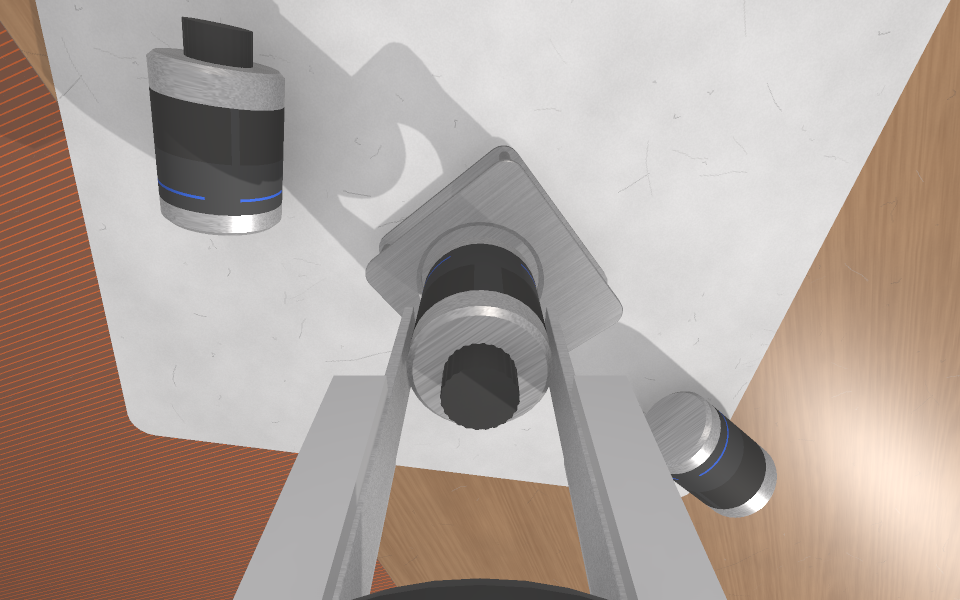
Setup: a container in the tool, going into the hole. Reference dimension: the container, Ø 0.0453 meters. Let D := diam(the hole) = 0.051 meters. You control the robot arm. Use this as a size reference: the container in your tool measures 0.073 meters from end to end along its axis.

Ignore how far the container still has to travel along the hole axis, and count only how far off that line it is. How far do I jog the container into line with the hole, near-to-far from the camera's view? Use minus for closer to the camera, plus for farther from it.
+1.6 mm
